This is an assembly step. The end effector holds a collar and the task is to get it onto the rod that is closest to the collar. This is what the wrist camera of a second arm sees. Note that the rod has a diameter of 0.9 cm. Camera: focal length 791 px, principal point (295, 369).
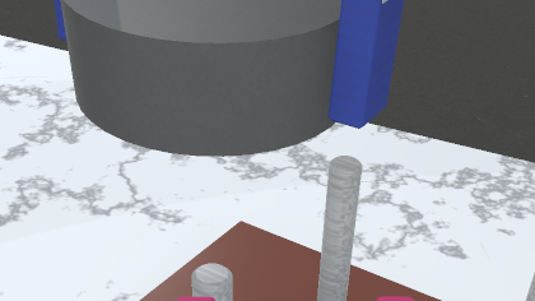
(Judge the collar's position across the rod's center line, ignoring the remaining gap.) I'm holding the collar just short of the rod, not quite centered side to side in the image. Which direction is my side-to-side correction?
Leftward.
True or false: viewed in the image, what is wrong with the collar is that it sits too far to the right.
True
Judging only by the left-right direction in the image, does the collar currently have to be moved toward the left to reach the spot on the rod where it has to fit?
Yes
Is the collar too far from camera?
Yes
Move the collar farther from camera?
No
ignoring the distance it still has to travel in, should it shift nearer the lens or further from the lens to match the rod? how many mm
nearer the lens, 2.6 mm
